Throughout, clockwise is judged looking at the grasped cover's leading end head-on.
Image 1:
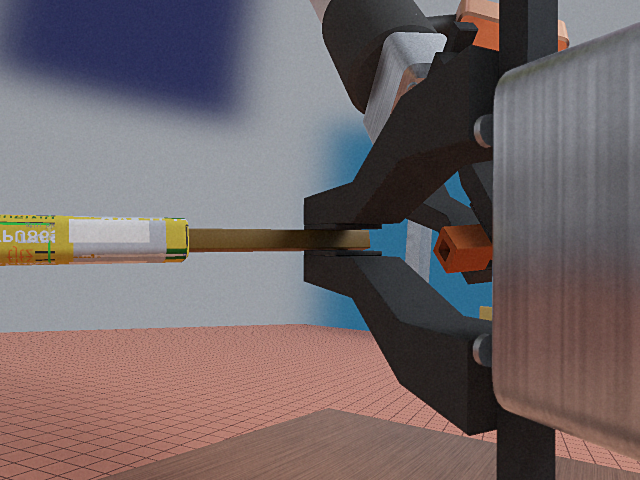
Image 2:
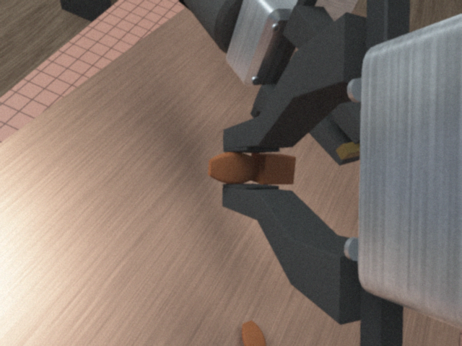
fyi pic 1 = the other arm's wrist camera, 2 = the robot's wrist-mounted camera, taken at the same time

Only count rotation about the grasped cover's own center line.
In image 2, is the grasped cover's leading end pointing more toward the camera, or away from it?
Away
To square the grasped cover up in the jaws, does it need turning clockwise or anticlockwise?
Clockwise
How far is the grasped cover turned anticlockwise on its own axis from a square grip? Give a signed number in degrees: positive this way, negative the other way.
+7
